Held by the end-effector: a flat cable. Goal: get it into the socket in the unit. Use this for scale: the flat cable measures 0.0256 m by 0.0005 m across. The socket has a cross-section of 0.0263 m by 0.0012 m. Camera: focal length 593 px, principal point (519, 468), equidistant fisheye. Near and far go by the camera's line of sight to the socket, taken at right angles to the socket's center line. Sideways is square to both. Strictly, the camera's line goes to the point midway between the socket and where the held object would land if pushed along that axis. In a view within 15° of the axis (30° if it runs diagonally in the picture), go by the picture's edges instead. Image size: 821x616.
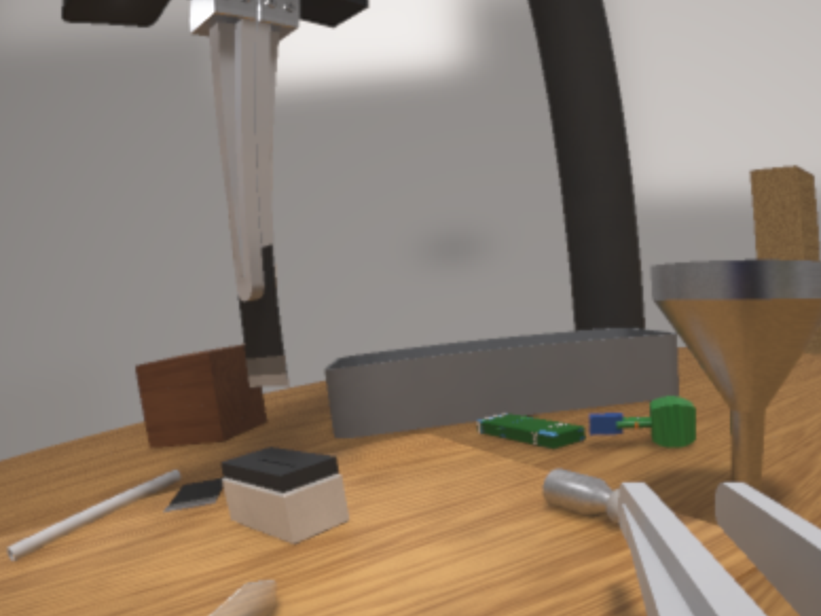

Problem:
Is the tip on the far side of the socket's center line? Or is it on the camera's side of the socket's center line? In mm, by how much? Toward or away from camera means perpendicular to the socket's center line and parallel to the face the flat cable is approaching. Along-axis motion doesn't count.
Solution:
Hard to tell from this view: probably between 11 mm to the camera's side and 4 mm to the far side. A closer look or another angle would help.
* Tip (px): (268, 386)
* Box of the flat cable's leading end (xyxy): [250, 385, 288, 386]
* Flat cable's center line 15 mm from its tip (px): (262, 342)
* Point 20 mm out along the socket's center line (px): (266, 407)
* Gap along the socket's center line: 27 mm
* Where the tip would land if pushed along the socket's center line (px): (281, 464)
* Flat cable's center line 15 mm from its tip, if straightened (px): (262, 342)
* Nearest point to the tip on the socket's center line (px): (262, 386)
